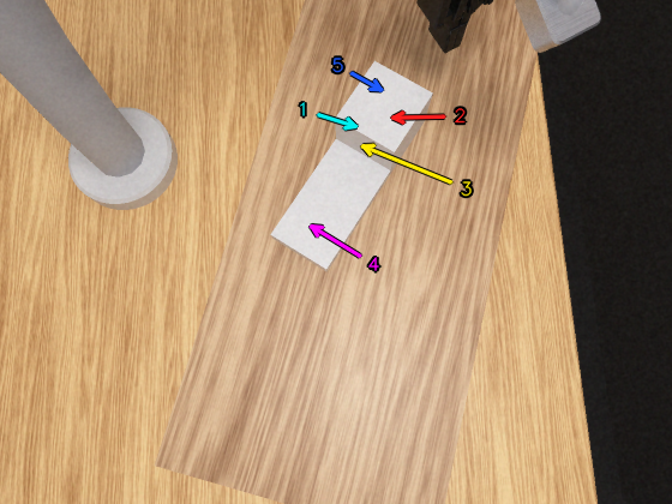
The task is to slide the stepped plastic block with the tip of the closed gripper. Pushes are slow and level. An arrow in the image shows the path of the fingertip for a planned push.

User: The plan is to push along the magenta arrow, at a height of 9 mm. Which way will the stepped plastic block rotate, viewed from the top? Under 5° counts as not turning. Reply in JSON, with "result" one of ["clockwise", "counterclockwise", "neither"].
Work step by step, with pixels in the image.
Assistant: The push goes from (359, 255) to (311, 226).
In the image, it goes mostly left.
The center of mass is at (367, 144). Projected to the push's height, it's at (367, 149).
The push's line passes below the center of mass.
Pushing left, below the center of mass, turns it clockwise.
Answer: {"result": "clockwise"}
